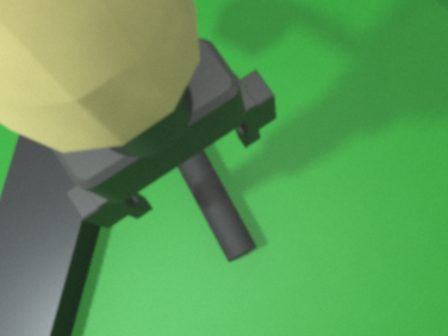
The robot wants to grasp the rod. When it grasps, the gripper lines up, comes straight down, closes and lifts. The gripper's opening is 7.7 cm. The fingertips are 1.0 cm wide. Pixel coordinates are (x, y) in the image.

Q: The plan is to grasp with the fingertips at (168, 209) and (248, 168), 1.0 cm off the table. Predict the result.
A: It's held firmly, and lifts cleanly.
